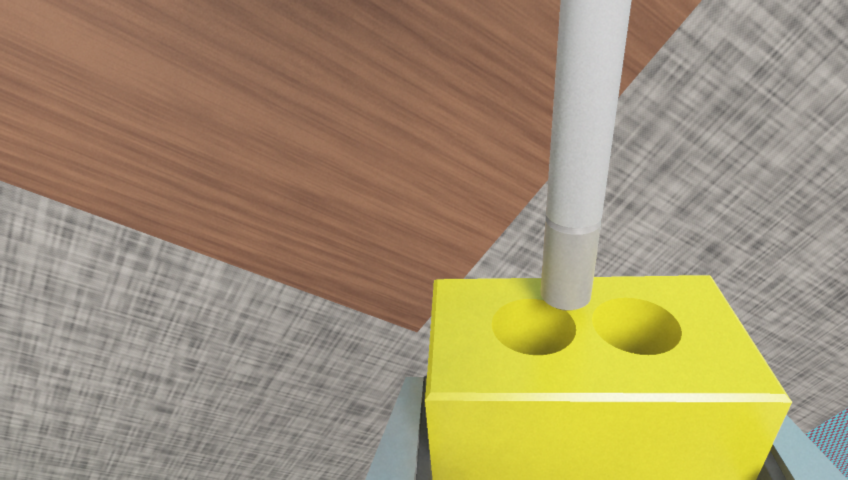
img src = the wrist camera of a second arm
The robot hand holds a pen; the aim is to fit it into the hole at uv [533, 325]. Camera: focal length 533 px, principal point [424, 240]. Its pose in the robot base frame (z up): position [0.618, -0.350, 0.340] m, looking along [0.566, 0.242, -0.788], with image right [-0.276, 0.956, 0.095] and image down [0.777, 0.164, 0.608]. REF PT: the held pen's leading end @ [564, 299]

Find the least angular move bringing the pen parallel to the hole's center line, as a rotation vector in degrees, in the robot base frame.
[0, 0, 0]
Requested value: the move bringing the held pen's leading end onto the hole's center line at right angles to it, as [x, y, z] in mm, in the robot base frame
[1.6, -5.4, 3.5]
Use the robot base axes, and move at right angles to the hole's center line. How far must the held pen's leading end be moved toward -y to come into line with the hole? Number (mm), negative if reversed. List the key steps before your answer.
Move to the right ≈ -4.1 mm, along [-0.34, 0.88, 0.33]
Move further from the camera ≈ -5.1 mm, along [-0.03, 0.34, -0.94]
y: -4.1 × 0.88 + -5.1 × 0.34 = -5.3 mm
Answer: 5.3
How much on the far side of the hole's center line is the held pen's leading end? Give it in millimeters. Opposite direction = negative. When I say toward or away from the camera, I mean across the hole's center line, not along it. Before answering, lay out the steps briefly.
Leading end at [564, 299], hole at [533, 325]
Gap along the axis ≈ 1.2 mm
Pushed straight in, it lands at [564, 305]
Its miss has a component of 23.2 px further from the camera
Scale that way ≈ 4.51 px/mm
Offset = 23.2 / 4.51 = 5.1 mm
Answer: 5.1
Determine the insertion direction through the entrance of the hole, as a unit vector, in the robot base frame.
[0.94, 0.33, 0.09]
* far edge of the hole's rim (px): [536, 299]
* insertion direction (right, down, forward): [0.06, 0.84, 0.54]
